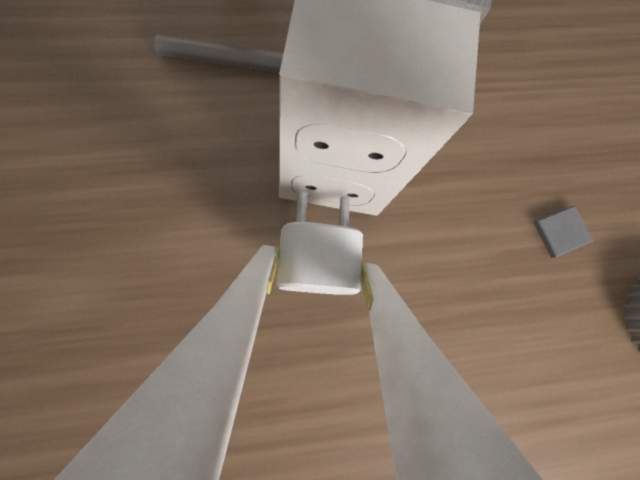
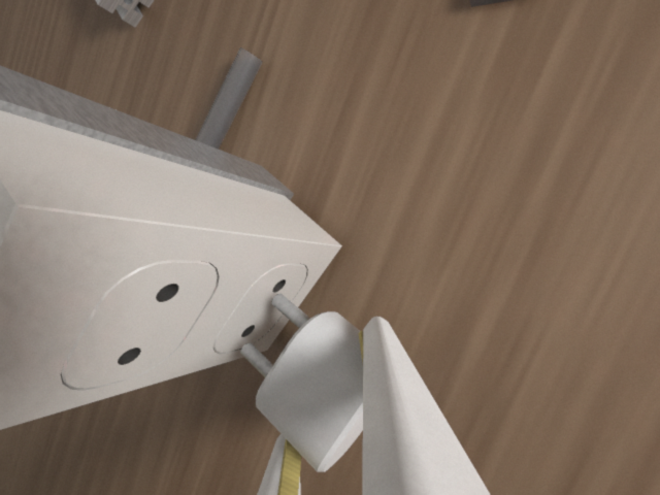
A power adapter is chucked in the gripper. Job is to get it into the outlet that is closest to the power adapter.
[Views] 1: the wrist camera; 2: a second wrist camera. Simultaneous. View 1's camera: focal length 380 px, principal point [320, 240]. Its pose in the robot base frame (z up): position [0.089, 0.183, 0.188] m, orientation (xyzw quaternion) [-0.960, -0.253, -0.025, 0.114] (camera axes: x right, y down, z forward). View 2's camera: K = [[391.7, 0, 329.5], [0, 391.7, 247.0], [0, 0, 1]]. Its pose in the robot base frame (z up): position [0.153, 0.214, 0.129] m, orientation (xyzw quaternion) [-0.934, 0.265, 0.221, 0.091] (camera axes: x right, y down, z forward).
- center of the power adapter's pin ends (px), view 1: [324, 194]
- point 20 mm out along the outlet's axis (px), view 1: [325, 234]

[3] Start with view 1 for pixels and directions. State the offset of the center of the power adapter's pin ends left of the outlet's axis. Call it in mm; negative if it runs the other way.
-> 3.2

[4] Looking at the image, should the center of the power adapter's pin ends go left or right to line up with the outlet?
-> right

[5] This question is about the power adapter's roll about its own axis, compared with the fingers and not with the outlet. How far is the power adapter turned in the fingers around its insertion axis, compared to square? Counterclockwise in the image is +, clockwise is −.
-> -5°
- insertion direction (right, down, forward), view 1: [0.16, -0.96, 0.22]
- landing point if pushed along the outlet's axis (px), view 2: [255, 317]
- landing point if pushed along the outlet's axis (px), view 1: [325, 189]
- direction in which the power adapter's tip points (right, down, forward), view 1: [0.07, -0.98, 0.21]

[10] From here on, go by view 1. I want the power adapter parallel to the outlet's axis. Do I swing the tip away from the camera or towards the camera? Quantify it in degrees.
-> 1 degree away
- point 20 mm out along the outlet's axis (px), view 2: [305, 354]
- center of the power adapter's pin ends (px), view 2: [260, 323]

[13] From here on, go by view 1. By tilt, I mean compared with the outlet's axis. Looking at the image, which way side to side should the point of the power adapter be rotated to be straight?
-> Right

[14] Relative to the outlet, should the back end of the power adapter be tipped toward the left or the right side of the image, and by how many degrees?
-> Toward the left side, 5 degrees

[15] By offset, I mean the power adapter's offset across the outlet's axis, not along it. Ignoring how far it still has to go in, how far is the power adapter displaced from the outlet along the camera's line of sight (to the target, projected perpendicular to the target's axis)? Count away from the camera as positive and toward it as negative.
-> -1.8 mm

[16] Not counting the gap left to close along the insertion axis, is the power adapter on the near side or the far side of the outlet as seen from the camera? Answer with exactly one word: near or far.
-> near
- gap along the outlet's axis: 2.7 mm
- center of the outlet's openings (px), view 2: [263, 309]
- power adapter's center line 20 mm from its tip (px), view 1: [321, 239]

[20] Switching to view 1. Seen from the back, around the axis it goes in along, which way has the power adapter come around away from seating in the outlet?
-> Clockwise

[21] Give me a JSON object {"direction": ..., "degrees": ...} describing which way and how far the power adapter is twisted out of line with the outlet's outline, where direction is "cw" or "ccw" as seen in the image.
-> {"direction": "cw", "degrees": 5}
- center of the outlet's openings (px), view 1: [331, 191]

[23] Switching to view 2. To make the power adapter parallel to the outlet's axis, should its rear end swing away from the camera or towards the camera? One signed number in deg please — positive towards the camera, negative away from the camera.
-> -3

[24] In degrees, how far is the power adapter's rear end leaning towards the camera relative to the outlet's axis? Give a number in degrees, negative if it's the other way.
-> 3

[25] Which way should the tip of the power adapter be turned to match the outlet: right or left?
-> Right

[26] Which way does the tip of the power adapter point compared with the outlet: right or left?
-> Left
